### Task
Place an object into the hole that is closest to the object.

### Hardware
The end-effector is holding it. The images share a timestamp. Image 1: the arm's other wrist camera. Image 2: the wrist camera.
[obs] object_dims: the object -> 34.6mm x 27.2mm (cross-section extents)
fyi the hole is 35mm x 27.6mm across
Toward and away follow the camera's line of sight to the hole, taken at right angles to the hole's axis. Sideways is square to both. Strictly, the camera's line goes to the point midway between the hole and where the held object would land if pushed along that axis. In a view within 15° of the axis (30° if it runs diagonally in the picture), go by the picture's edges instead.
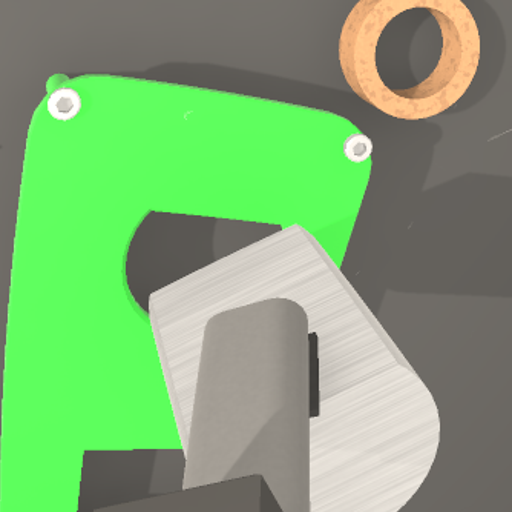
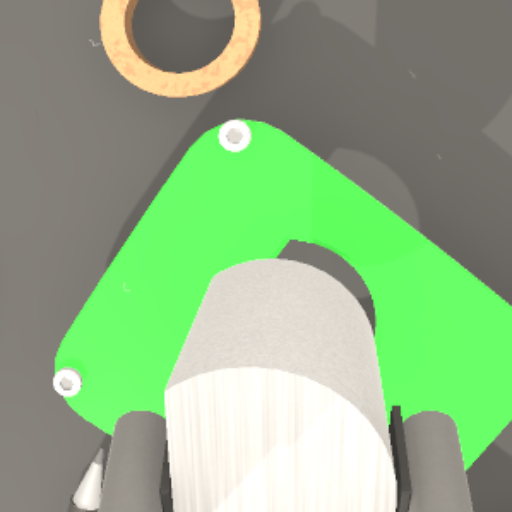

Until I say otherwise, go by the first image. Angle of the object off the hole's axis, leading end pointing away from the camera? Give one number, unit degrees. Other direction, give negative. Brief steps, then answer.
Leading end at (243, 301)
30 mm back along its center line: (288, 394)
If it were straight, that would be at (300, 395)
The difference has a component of 6.5 px toward the camera
At about 5.0 px/mm, that's 6.5 / 5.0 = 1.3 mm
Its back end leans asin(1.3 / 30) = 2° that way, so its leading end points away from the camera
=> 2

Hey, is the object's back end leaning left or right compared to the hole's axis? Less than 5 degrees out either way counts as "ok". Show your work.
Leading end at (243, 301)
30 mm back along its center line: (288, 394)
If it were straight, that would be at (300, 395)
The difference has a component of 10.1 px left
At about 6.66 px/mm, that's 10.1 / 6.66 = 1.5 mm
Its back end leans asin(1.5 / 30) = 3° that way, so its leading end points right
=> ok

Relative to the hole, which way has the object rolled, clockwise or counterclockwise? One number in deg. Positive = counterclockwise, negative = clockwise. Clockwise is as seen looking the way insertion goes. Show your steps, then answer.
Across its leading end, its midline runs from (158, 343) to (329, 261)
Matched to the hole, that would run from (150, 292) to (329, 311)
So it's rolled about 36° counterclockwise
=> 36

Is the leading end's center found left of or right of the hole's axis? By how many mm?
Right, 1.9 mm

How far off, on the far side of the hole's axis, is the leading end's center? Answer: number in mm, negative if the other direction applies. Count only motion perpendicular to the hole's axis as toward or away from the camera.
-2.4

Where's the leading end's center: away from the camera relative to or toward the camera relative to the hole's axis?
Toward
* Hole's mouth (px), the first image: (209, 263)
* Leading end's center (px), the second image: (273, 357)
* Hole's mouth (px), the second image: (288, 328)
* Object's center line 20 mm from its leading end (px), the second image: (266, 407)
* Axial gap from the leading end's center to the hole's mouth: 22.7 mm
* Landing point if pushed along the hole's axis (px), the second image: (275, 320)
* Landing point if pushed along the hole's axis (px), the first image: (212, 250)

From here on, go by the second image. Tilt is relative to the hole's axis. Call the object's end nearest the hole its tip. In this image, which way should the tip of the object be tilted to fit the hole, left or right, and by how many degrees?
Left, 2 degrees

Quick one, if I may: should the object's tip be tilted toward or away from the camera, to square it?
Away

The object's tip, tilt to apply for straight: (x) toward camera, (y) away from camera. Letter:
y
